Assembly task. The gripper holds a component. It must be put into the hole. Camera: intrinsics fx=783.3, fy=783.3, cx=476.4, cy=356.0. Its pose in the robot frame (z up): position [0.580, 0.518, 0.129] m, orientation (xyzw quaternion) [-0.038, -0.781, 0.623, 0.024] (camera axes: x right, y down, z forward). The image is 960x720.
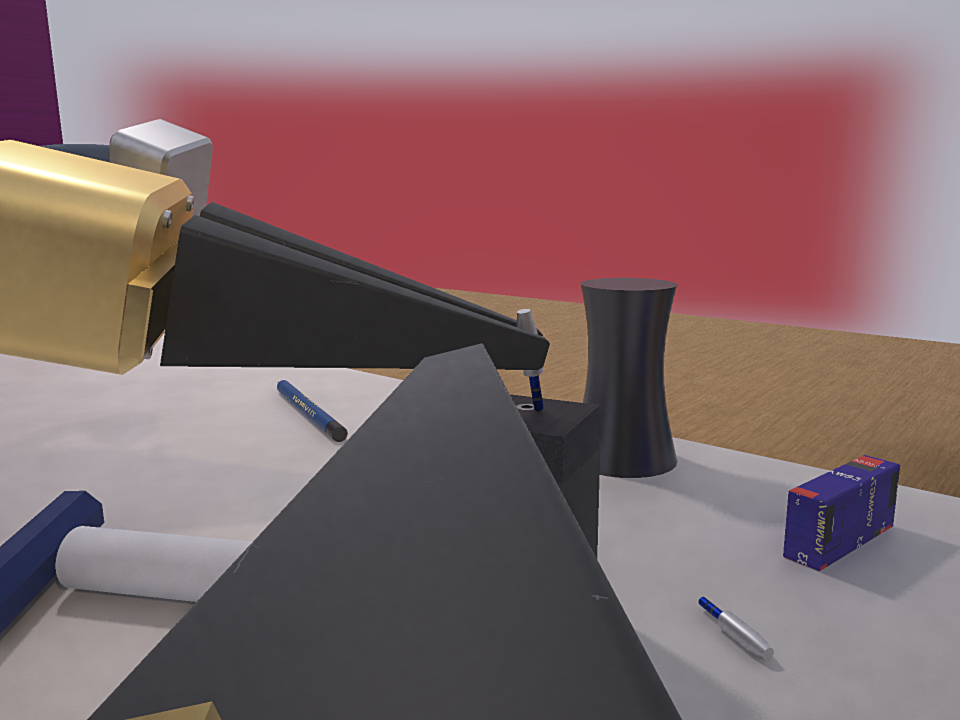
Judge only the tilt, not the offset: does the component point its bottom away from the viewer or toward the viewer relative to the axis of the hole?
Away
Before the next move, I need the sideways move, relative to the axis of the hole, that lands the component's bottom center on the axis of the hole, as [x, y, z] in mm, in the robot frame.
[3.4, -5.2, 0.0]
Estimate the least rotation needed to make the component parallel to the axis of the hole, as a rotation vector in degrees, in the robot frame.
[6, -10, 0]
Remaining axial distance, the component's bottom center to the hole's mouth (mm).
0 mm
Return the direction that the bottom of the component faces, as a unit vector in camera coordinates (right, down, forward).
[0.17, 0.93, 0.34]
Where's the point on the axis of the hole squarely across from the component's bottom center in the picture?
(526, 405)
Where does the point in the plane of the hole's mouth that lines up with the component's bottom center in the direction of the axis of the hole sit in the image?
(539, 410)
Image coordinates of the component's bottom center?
(539, 409)
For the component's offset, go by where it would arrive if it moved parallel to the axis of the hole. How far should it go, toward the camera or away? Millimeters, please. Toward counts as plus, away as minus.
-5 mm
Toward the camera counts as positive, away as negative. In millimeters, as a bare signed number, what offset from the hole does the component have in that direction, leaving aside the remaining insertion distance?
5
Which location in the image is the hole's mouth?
(526, 406)
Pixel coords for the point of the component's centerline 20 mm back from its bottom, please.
(530, 356)
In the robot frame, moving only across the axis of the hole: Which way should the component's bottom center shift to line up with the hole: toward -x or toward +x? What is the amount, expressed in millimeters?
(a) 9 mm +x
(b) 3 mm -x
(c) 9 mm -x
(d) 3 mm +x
d
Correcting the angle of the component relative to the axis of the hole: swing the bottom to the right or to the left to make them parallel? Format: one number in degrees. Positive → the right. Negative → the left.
-9
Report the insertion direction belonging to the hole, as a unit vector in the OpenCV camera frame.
[0.01, 0.97, 0.22]
